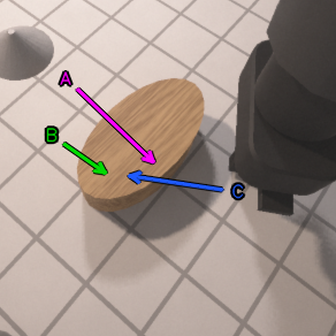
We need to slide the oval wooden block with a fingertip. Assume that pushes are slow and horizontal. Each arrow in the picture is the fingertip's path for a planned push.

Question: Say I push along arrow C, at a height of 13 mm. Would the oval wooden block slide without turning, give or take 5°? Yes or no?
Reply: No
